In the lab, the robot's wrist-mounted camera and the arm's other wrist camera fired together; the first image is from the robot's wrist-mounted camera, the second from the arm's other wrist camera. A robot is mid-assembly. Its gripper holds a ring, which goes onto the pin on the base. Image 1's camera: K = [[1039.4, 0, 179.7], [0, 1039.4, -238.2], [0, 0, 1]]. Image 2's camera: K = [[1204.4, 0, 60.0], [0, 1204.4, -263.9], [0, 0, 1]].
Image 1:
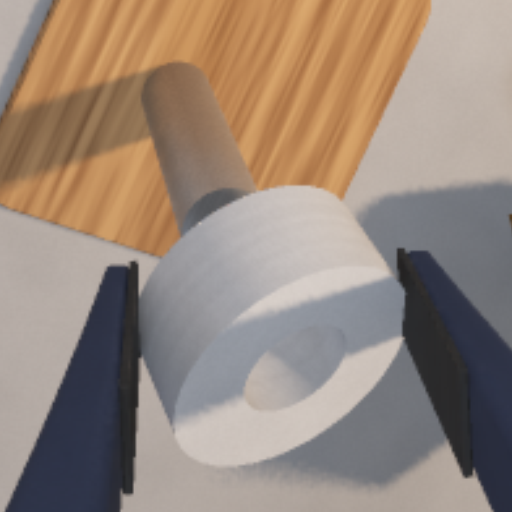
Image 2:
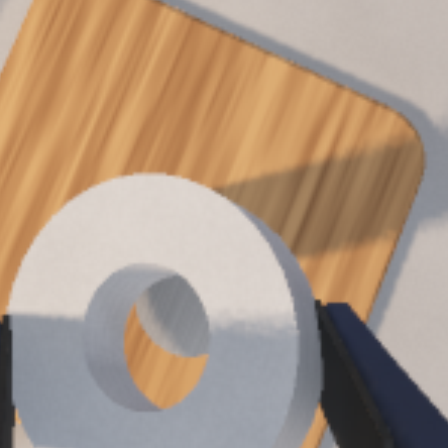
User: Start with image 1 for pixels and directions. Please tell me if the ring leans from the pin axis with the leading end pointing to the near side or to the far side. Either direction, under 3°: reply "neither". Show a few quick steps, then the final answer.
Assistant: If it were straight, the ring would be seen about 37° from end-on
It's seen about 58° from end-on
Its back end leans 58 - 37 = 21° to the far side, so its leading end points to the near side
Final answer: near side
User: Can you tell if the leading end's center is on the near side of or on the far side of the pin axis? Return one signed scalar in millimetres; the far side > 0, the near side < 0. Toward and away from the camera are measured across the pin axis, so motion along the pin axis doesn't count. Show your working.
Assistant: Image 1: leading end at [247, 280], pin at [225, 229]
Image 2: leading end at [182, 342], pin at [187, 300]
Let g be the gap along the axis, d the offset away from image 1's camera, and s the offset to the right in image 1
s ≈ 0.5 mm
In image 1 it looks 8.4 mm out along the axis: 0.57 g + 0.82 d = 8.4
In image 2 it looks 5.6 mm out along the axis: 0.22 g - 0.82 d + 0.53 s = 5.6
Solving: g = 17.4 mm, d = -1.8 mm
Final answer: -1.8
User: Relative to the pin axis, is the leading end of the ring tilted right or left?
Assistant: left
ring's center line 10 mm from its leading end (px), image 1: [276, 332]
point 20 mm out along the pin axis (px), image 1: [251, 300]
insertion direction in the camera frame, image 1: [-0.17, -0.14, 0.97]
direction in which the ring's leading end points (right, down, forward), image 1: [-0.40, -0.40, 0.83]
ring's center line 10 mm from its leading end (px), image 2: [160, 338]
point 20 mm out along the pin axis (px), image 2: [180, 333]
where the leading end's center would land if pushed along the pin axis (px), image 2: [188, 313]
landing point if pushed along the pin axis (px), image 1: [225, 220]
